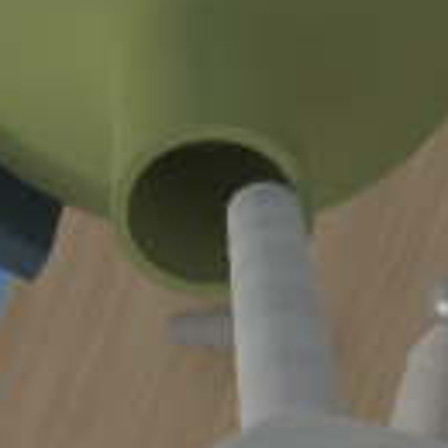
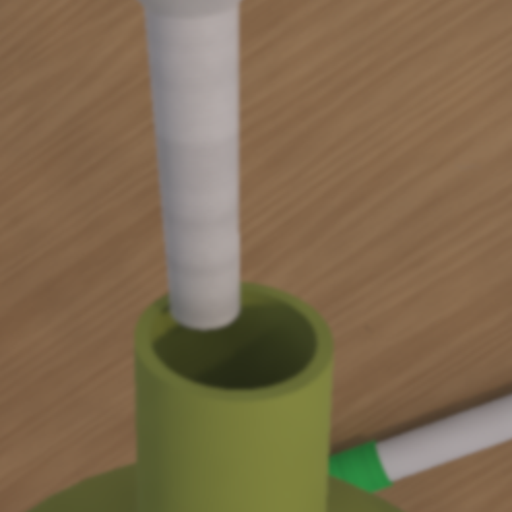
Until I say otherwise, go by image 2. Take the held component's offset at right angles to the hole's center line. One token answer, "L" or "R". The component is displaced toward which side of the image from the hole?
L

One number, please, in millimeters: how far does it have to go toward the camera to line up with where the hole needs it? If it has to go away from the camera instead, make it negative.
+4 mm

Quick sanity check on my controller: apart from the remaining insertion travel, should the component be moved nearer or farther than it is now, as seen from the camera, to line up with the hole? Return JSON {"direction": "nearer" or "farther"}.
{"direction": "nearer"}

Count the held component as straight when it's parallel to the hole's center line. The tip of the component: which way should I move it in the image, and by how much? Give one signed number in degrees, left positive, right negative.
2°
